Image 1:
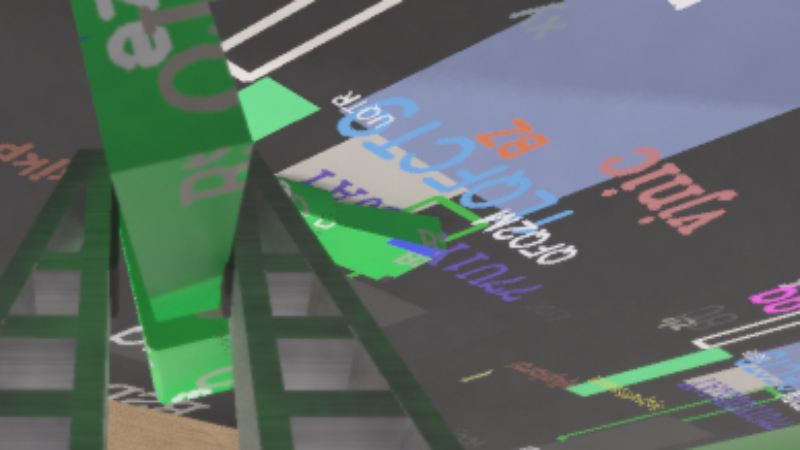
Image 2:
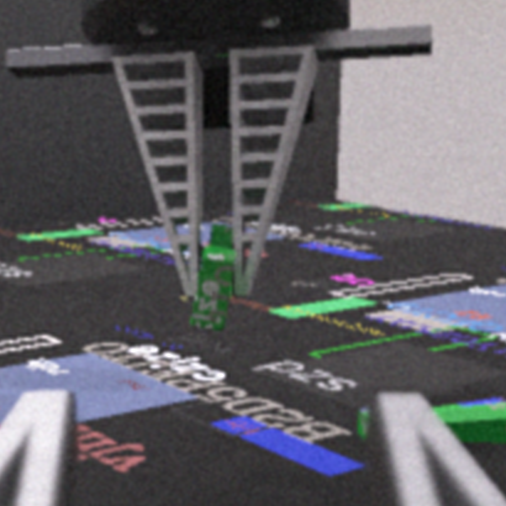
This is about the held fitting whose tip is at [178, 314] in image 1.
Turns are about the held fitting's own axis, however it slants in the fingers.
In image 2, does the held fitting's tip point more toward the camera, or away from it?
toward
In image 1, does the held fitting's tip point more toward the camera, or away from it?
away
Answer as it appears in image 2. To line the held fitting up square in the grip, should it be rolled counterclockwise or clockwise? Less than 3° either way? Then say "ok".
counterclockwise
